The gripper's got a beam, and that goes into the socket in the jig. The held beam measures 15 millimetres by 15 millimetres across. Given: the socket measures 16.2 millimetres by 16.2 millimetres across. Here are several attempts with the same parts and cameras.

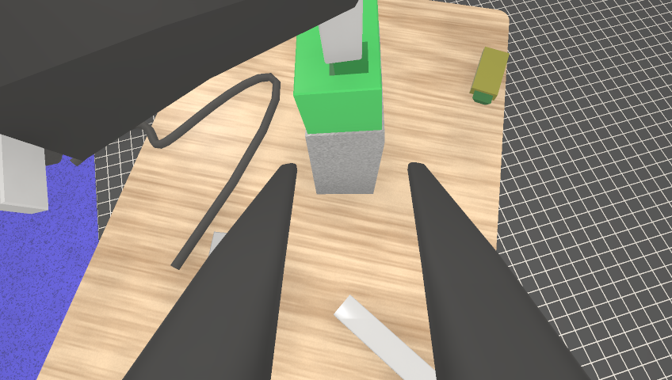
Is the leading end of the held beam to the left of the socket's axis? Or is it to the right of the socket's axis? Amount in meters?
0.002 m left
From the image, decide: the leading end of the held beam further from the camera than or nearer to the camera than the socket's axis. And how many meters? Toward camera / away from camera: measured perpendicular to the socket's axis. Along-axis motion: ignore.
0.002 m further
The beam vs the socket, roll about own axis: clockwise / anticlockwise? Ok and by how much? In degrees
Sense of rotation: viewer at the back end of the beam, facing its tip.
5° anticlockwise

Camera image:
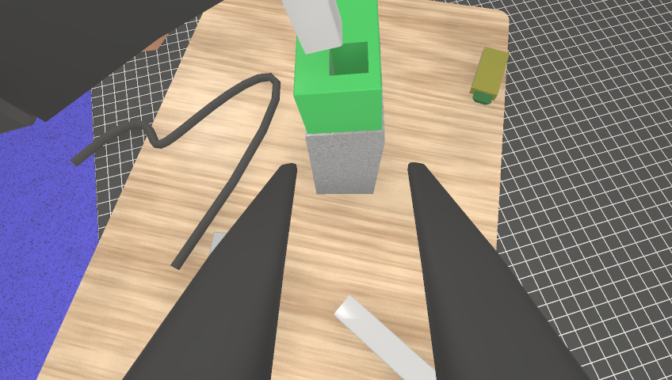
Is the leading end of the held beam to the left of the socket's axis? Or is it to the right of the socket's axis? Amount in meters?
0.009 m left
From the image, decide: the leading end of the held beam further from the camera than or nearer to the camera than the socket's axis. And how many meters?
0.001 m further
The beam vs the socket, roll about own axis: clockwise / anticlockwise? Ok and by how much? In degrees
2° anticlockwise

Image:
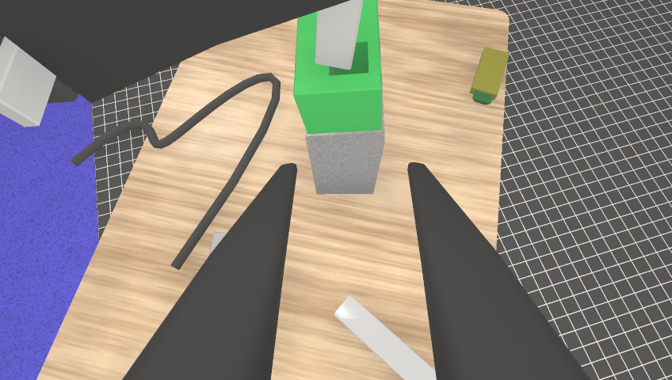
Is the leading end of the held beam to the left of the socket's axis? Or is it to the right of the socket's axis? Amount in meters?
0.005 m left
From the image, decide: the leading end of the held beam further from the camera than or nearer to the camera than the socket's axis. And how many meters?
0.002 m further
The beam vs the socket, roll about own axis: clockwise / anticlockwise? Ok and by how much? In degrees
9° clockwise
